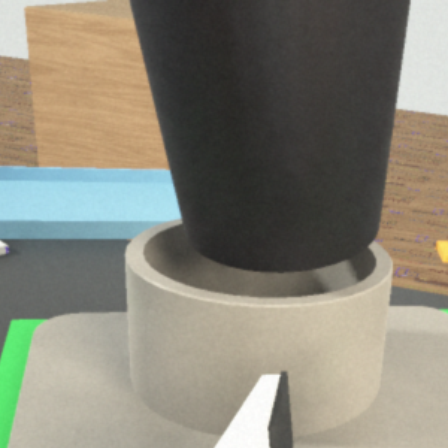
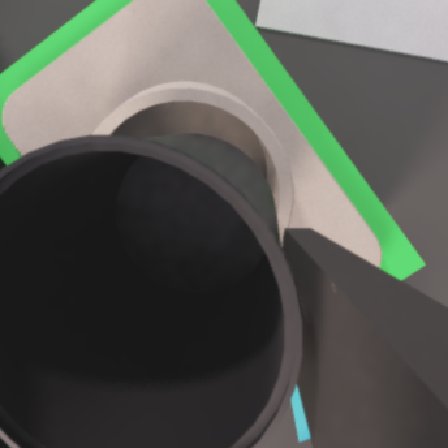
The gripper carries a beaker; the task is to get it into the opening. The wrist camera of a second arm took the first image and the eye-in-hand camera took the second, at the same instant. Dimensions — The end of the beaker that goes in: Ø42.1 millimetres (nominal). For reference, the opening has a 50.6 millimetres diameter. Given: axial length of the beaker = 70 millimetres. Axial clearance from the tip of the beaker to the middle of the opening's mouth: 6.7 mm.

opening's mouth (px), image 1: (262, 252)
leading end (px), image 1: (282, 222)
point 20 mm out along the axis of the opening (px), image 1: (265, 161)
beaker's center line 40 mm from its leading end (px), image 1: (273, 31)
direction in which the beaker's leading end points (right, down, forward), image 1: [-0.01, 0.80, 0.60]
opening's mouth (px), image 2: (182, 196)
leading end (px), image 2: (192, 215)
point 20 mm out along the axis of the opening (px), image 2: (181, 214)
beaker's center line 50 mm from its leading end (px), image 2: (141, 280)
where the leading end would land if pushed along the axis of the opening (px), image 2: (192, 209)
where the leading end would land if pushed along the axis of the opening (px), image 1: (281, 252)
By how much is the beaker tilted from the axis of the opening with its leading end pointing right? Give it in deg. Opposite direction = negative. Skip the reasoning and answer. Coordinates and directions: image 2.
11
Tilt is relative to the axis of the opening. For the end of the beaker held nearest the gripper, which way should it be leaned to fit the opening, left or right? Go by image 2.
right
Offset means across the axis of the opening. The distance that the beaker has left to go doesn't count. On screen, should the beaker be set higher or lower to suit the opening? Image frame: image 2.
higher
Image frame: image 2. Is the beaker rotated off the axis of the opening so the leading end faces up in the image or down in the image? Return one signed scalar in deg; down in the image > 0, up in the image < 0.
0
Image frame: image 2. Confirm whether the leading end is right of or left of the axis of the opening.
right
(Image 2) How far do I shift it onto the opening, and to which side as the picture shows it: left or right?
3 mm to the left
